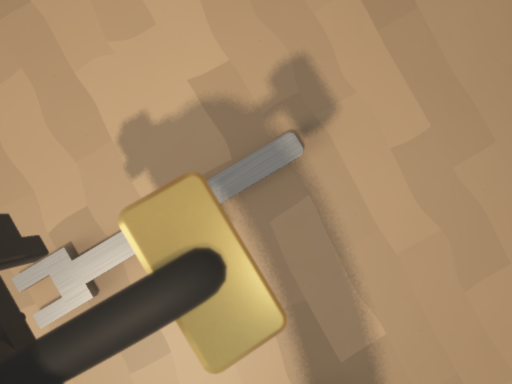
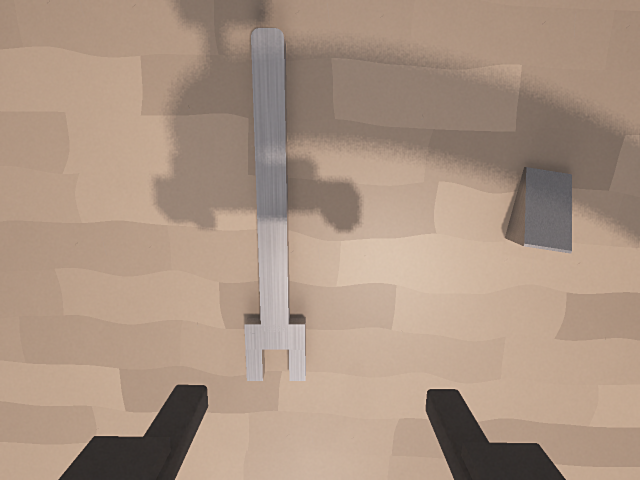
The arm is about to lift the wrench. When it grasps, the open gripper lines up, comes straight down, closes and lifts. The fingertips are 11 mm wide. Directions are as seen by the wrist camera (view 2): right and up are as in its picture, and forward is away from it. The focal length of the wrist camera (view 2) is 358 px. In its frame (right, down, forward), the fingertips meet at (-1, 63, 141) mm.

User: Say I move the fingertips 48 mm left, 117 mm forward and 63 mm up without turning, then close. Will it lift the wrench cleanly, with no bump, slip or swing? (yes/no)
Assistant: no

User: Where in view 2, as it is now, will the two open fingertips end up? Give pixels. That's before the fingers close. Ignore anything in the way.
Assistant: (192, 239) and (312, 241)

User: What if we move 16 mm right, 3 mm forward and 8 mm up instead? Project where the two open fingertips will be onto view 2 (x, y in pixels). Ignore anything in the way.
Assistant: (249, 374) and (463, 378)

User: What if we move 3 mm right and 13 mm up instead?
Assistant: (216, 365) and (433, 368)

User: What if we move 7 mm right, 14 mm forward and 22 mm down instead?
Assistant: (234, 434) and (433, 437)

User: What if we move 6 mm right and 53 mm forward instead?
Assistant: (248, 354) and (407, 357)

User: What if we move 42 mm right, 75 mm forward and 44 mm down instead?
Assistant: (316, 416) and (459, 418)

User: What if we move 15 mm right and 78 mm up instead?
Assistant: (245, 199) and (462, 203)

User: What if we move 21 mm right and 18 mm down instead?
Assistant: (261, 441) and (479, 445)
